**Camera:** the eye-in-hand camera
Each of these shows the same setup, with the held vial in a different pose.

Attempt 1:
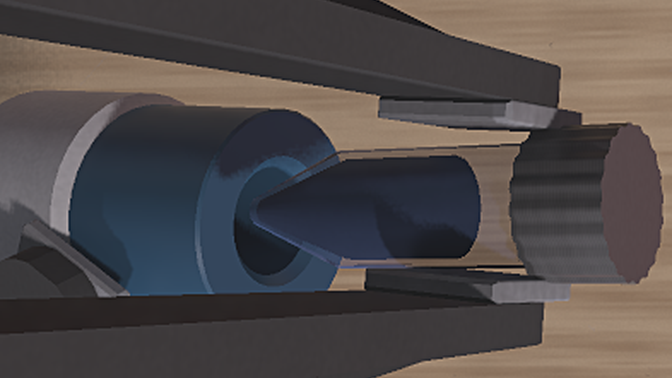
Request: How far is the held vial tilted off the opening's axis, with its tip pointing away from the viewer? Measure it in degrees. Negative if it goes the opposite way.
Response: -4

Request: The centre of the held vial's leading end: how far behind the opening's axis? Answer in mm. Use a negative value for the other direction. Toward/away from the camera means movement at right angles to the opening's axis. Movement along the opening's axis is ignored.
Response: -14.9
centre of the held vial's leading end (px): (258, 211)
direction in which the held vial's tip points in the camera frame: [-0.92, 0.04, 0.39]

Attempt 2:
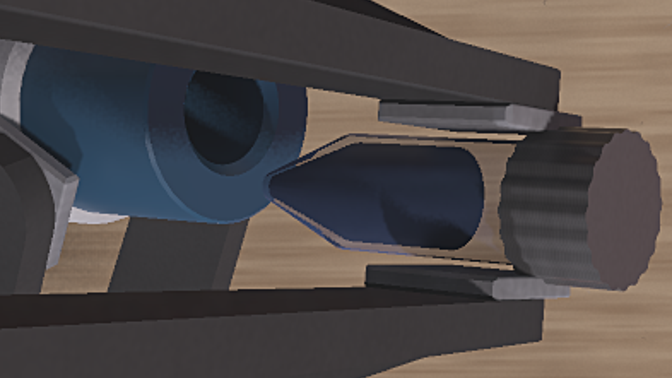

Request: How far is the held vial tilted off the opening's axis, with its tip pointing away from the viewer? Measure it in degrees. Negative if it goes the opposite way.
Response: 0

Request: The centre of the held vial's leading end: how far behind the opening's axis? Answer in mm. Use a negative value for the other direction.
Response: -6.7
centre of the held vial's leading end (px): (271, 186)
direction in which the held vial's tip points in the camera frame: [-0.88, -0.03, 0.47]

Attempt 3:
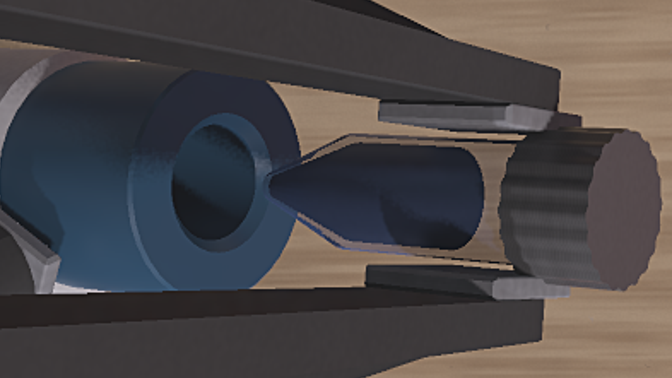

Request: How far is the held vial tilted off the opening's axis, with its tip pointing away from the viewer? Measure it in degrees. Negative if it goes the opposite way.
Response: 0

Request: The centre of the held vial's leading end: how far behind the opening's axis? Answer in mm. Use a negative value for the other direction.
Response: 0.0
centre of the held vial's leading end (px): (271, 186)
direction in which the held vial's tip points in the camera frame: [-0.88, -0.03, 0.47]

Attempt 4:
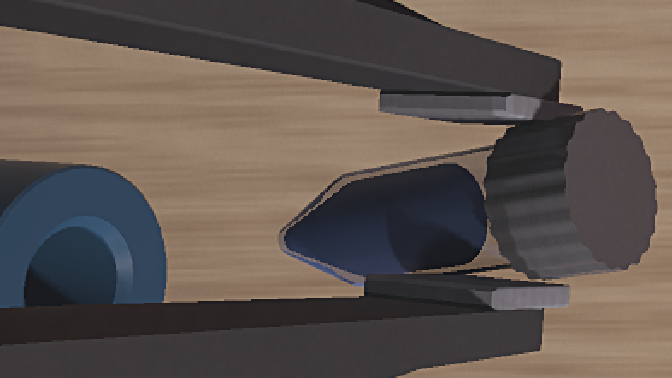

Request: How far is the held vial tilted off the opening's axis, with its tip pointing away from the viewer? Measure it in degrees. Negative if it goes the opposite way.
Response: +9

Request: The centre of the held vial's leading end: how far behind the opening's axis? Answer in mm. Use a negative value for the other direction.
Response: +9.7
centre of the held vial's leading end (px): (288, 240)
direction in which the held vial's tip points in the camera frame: [-0.83, 0.16, 0.54]

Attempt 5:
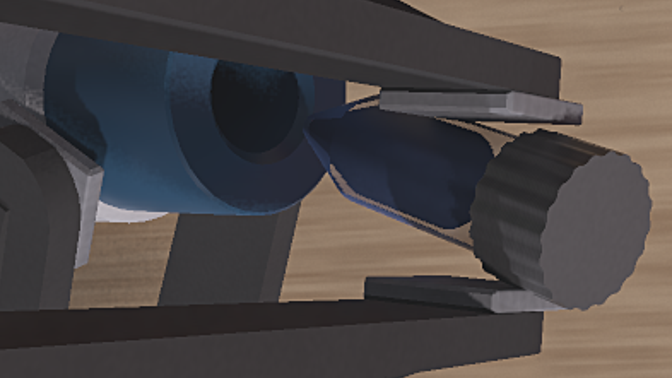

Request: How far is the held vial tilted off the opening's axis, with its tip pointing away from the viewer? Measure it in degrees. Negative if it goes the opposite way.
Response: +9

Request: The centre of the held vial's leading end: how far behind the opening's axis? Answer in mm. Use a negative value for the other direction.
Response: +5.4
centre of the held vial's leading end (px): (314, 126)
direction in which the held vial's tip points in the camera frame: [-0.74, -0.22, 0.63]

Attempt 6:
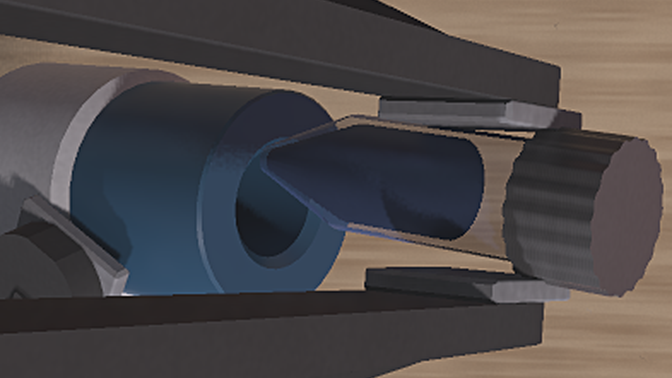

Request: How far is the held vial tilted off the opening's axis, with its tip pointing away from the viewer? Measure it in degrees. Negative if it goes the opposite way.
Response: -1

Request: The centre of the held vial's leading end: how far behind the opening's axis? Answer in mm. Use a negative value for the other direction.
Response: -12.5
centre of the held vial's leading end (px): (269, 158)
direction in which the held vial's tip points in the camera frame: [-0.89, -0.11, 0.44]

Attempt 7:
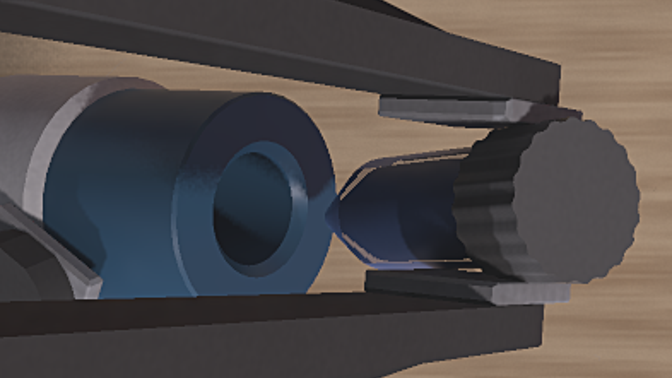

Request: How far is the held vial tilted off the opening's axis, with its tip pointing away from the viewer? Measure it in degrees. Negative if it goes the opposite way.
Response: +21

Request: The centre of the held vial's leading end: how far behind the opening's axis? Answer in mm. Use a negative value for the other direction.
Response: +5.8
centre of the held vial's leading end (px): (336, 217)
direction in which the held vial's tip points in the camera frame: [-0.66, 0.09, 0.74]

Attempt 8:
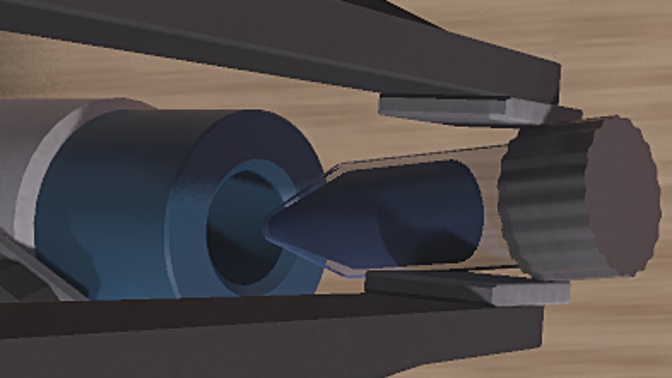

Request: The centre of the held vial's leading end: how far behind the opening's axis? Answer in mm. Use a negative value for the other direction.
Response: -3.6
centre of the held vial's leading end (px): (271, 227)
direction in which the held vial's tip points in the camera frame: [-0.88, 0.11, 0.46]
